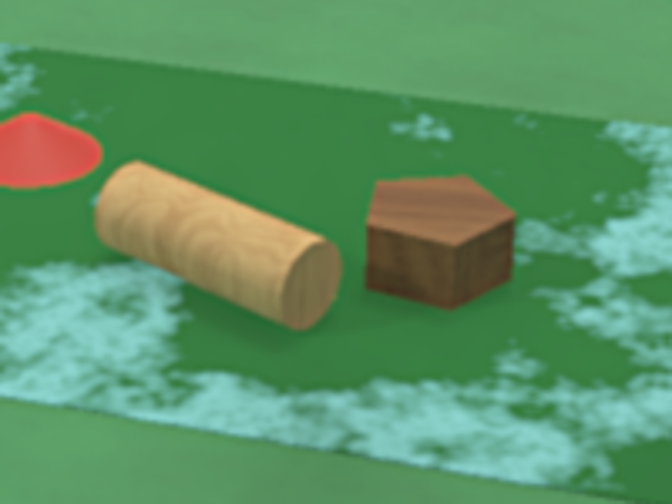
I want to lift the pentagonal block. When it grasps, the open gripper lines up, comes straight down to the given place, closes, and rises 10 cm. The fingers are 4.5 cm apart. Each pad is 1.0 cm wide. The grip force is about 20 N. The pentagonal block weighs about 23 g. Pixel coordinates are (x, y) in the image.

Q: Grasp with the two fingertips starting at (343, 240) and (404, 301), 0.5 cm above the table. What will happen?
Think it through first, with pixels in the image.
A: Way in: clear.
The fingers overlap it by 1.9 cm from their tips.
They meet a corner or a slope.
That's too steep for friction to hold.
Answer: It slips out as the fingers close.
